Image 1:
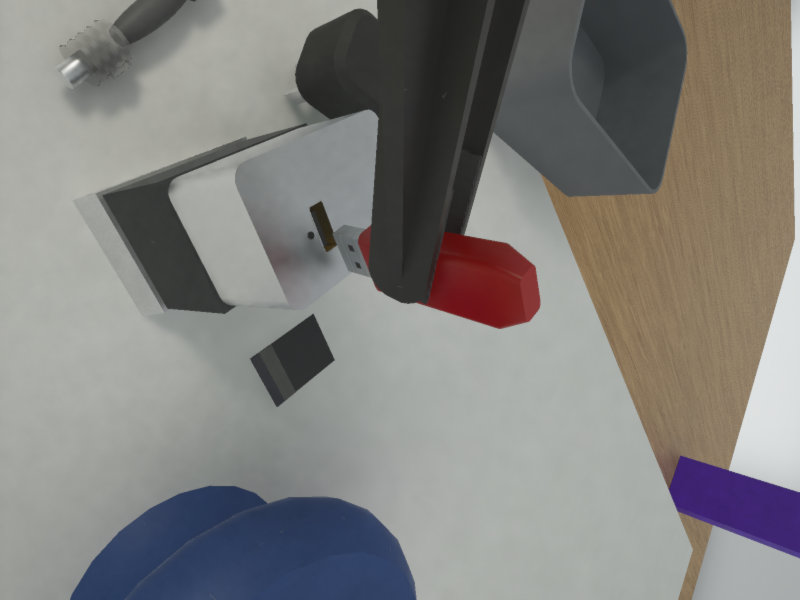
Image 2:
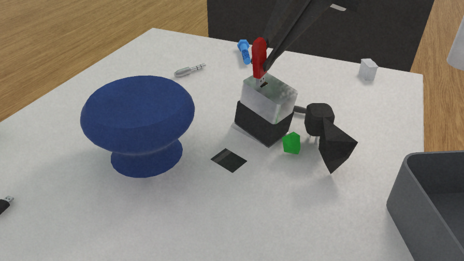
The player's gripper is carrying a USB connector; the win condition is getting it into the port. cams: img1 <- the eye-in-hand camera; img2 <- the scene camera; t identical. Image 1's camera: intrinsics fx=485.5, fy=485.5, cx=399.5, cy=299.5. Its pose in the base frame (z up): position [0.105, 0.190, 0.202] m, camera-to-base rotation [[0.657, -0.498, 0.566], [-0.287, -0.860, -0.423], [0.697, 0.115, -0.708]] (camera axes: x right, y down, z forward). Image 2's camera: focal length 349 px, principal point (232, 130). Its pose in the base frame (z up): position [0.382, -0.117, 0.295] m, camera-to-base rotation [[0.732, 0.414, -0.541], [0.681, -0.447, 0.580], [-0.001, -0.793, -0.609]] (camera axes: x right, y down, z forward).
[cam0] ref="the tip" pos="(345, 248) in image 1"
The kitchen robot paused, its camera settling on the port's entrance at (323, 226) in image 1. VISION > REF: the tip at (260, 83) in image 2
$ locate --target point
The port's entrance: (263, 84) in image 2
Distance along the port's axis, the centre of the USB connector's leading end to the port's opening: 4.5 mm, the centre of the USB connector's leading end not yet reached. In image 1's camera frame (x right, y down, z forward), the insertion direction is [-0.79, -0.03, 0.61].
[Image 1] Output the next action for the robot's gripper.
Tilt the USB connector's rear end 11 degrees up in the image and 6 degrees farther from the camera, pivoting on its tip. Turn it 9 degrees clockwise, as seen from its rear end. Move the USB connector 5.9 mm up in the image and 2.9 mm closer to the camera. Then push it straight in.

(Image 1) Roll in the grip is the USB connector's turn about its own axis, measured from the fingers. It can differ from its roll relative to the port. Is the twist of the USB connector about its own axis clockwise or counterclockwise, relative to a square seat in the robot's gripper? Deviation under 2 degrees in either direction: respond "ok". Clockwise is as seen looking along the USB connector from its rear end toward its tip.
ok
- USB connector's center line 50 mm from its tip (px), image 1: (514, 290)
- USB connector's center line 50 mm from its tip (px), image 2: (258, 43)
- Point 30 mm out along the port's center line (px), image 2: (268, 61)
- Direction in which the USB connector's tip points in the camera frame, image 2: [0.10, 0.73, 0.68]
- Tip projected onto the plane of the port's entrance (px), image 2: (260, 86)
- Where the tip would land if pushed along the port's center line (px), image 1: (333, 248)

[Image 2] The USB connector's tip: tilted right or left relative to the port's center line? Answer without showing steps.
Right
